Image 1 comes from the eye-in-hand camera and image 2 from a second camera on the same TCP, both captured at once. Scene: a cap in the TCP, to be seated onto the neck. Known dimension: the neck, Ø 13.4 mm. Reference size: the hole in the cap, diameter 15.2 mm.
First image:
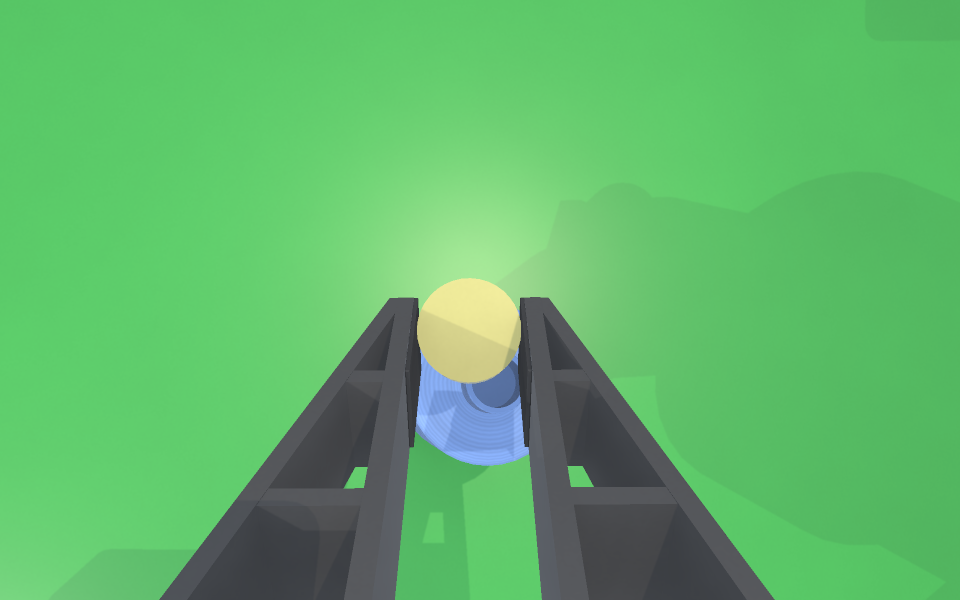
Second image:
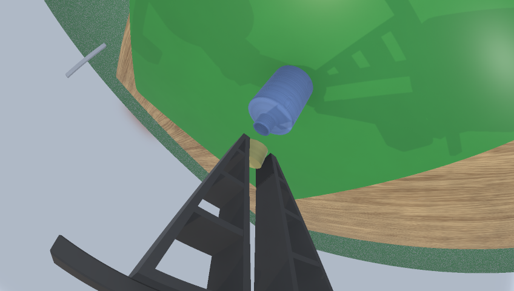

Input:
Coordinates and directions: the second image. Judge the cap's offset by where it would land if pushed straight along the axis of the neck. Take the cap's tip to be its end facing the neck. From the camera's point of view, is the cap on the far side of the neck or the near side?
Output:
The far side
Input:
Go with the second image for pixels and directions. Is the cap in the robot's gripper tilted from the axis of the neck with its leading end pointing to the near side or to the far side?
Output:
Near side
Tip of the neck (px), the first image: (497, 381)
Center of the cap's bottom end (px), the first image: (469, 335)
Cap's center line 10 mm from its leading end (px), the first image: (469, 331)
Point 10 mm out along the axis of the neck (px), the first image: (505, 380)
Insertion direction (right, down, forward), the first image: [-0.14, 0.13, 0.98]
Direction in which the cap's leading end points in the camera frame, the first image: [-0.01, 0.13, 0.99]
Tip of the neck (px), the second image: (261, 129)
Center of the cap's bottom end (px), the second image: (255, 146)
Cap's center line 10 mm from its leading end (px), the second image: (250, 157)
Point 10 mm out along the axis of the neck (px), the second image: (254, 139)
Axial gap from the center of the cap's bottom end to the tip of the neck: 7.8 mm
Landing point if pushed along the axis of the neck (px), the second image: (261, 138)
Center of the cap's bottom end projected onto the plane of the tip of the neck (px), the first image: (464, 338)
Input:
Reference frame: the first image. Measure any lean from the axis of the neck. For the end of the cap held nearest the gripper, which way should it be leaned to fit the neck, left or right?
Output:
right
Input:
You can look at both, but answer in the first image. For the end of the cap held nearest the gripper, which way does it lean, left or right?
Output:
left
